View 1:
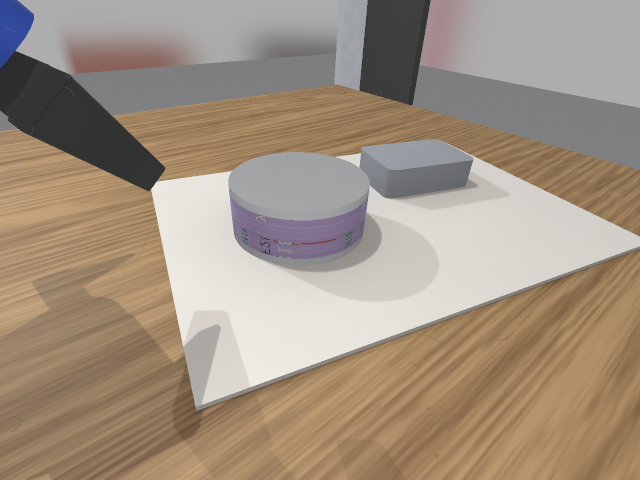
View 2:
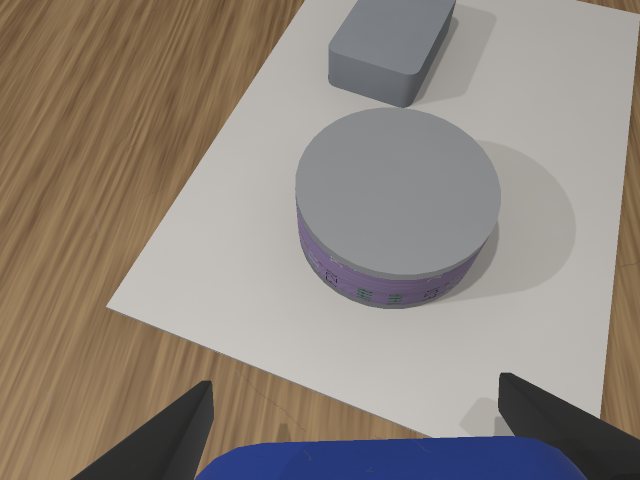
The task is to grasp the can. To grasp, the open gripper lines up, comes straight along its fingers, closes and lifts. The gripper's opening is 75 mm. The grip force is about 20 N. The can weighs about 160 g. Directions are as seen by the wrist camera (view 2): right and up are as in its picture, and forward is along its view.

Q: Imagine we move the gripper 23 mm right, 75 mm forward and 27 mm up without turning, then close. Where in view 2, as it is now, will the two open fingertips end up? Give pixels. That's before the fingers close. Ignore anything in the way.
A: (309, 276) and (488, 271)

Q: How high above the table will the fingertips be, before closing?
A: 16 mm

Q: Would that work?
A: No
